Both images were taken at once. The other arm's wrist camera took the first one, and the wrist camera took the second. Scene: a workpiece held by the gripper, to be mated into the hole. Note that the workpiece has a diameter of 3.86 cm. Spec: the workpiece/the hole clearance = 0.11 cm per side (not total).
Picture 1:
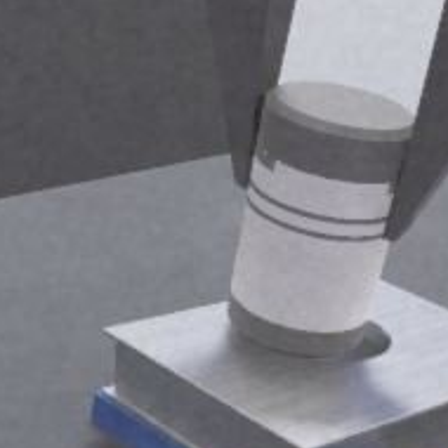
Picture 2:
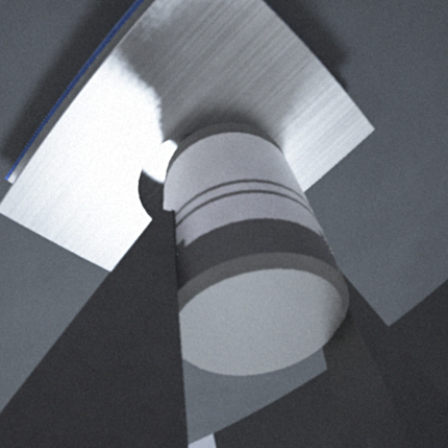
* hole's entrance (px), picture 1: [320, 331]
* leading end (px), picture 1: [293, 327]
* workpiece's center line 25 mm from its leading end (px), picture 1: [313, 240]
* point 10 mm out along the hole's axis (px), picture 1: [326, 297]
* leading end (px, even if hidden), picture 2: [226, 177]
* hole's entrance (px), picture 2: [200, 187]
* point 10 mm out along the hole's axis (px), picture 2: [205, 207]
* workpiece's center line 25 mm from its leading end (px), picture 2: [237, 226]
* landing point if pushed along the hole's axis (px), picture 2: [225, 173]
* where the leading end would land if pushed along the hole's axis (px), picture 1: [292, 334]

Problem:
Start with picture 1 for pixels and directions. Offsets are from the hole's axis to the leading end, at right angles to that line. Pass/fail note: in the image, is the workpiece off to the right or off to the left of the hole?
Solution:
Off to the left

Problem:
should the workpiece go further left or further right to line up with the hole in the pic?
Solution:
further right

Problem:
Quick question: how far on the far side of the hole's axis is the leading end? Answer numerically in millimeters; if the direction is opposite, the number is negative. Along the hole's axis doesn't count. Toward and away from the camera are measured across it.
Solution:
-4.8

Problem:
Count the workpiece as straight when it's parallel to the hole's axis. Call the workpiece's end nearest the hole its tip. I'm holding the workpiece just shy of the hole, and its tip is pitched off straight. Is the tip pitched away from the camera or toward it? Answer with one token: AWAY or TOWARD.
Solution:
AWAY

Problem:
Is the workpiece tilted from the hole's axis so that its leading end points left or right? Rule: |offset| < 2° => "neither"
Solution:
left

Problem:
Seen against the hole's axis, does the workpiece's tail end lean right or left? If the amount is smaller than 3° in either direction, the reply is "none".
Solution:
right
